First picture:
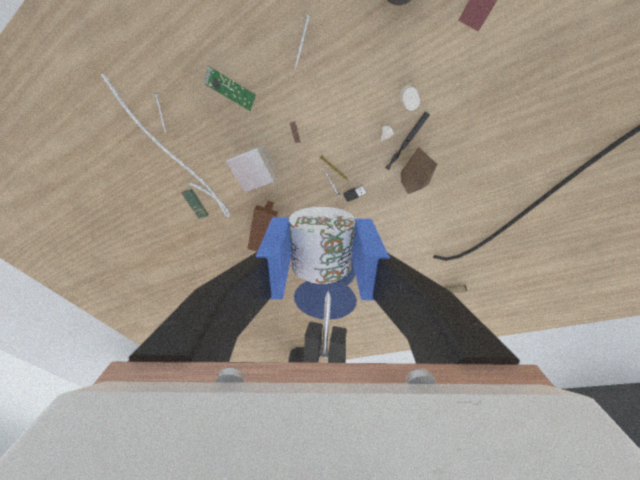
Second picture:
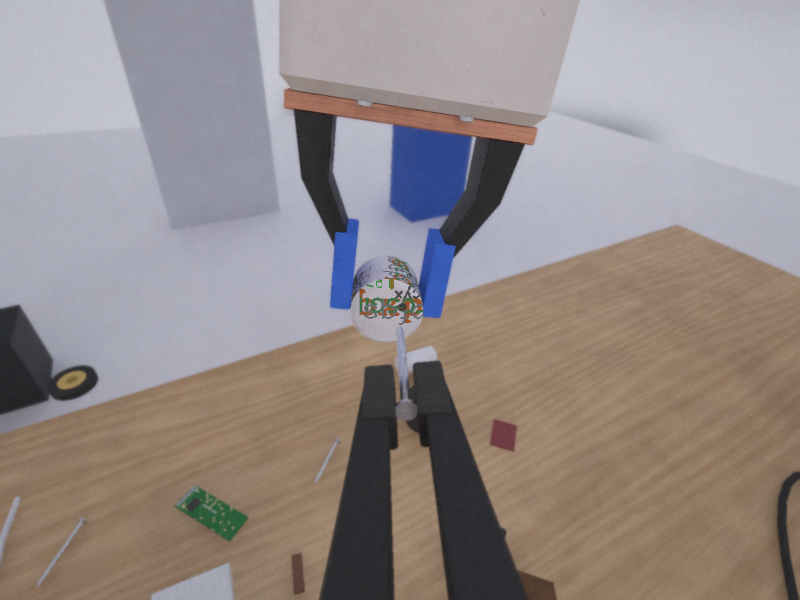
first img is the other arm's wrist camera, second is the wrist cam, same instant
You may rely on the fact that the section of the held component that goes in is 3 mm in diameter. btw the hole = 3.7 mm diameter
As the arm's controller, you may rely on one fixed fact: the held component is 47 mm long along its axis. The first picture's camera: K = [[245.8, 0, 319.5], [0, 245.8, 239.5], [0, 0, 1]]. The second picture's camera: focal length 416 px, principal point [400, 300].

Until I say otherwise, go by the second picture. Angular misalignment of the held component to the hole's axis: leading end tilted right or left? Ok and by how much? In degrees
right, 1°
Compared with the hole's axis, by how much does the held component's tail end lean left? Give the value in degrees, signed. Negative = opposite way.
1
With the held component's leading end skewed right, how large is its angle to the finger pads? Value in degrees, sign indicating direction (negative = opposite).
0
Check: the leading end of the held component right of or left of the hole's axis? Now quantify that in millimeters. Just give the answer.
left, 1.9 mm
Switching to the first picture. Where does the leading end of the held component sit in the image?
[328, 291]
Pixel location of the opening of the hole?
[332, 272]
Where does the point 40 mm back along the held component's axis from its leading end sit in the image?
[324, 344]
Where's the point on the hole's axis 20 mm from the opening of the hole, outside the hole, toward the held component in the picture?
[331, 303]
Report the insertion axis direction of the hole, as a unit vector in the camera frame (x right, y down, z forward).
[0.01, -0.88, -0.47]
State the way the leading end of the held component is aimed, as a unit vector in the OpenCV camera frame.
[0.04, -0.89, -0.46]
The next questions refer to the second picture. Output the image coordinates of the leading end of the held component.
[399, 324]
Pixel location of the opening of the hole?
[402, 307]
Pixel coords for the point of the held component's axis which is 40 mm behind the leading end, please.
[405, 393]
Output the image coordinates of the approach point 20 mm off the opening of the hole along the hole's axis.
[405, 333]
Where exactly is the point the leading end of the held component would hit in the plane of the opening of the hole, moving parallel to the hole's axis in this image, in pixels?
[397, 308]
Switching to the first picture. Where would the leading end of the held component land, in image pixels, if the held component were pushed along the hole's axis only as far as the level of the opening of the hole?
[329, 271]
